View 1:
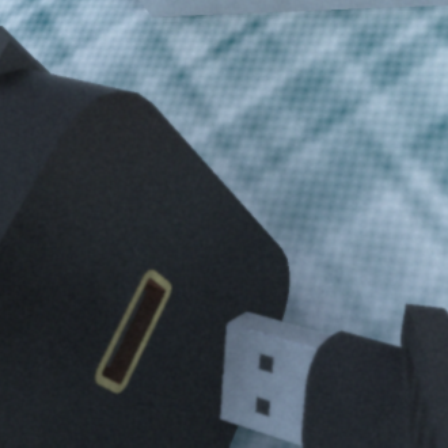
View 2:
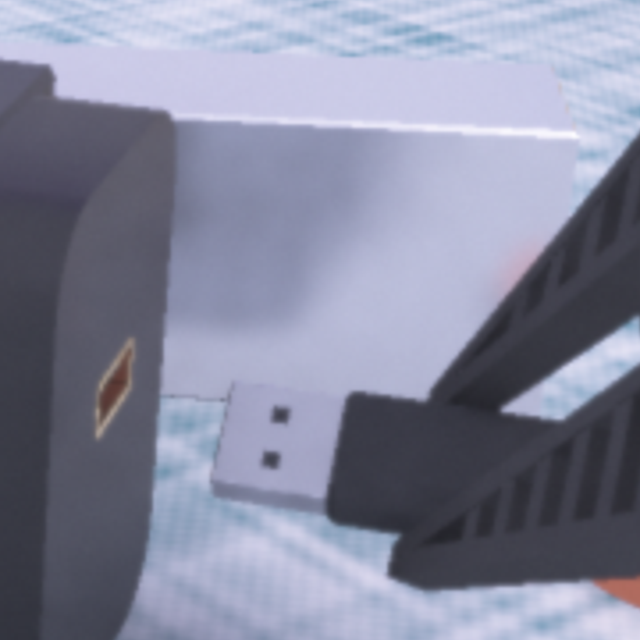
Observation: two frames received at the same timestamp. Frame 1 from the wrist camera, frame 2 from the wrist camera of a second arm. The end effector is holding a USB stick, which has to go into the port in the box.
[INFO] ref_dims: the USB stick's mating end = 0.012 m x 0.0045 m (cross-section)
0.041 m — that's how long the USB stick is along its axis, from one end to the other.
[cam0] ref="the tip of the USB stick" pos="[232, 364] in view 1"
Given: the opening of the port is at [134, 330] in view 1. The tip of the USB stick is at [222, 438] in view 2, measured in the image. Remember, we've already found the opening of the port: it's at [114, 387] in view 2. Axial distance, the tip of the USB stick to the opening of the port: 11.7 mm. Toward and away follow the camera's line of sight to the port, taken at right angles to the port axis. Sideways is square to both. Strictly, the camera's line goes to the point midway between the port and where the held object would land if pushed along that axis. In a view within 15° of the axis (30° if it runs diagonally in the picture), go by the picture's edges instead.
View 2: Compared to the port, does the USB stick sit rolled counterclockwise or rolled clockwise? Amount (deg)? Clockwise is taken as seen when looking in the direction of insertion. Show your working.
Across its tip, its midline runs from [210, 489] to [233, 388]
Matched to the port, that would run from [210, 463] to [233, 414]
So it's rolled about 38° counterclockwise
Answer: 38° counterclockwise
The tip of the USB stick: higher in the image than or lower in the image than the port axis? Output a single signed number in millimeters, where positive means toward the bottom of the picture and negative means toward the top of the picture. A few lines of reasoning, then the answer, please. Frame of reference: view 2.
Tip at [222, 438], port at [114, 387]
Gap along the axis ≈ 11.7 mm
Pushed straight in, it lands at [113, 419]
Its miss has a component of 32.4 px toward the bottom of the picture
Scale that way ≈ 9.35 px/mm
Offset = 32.4 / 9.35 = 3.5 mm
Answer: 3.5
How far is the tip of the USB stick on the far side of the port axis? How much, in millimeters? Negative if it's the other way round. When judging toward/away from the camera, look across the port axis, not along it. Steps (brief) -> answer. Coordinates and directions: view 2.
View 2: tip at [222, 438], port at [114, 387]
View 1: tip at [232, 364], port at [134, 330]
Let g be the gap along the axis, d the offset away from view 2's camera, and s the offset downward in view 2
s ≈ 3.5 mm
In view 2 it looks 11.9 mm out along the axis: 0.98 g + 0.22 d = 11.9
In view 1 it looks -0.1 mm across the axis (down is positive): -0.83 d + 0.56 s = -0.1
Solving: g = 11.6 mm, d = 2.5 mm
Answer: 2.5
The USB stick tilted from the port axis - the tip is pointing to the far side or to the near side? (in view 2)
Near side
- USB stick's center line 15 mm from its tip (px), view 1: [347, 399]
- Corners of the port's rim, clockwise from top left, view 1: [148, 276], [166, 290], [120, 385], [99, 374]
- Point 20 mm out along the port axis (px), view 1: [278, 381]
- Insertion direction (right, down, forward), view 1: [-0.90, -0.19, 0.40]
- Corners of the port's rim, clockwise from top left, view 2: [131, 344], [128, 384], [97, 431], [99, 390]
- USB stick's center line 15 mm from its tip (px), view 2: [368, 461]
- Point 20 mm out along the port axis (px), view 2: [304, 418]
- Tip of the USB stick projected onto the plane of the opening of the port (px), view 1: [153, 336]
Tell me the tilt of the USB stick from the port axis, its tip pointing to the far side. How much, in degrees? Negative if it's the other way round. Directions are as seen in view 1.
0
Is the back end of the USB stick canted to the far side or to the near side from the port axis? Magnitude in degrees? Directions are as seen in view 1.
0°
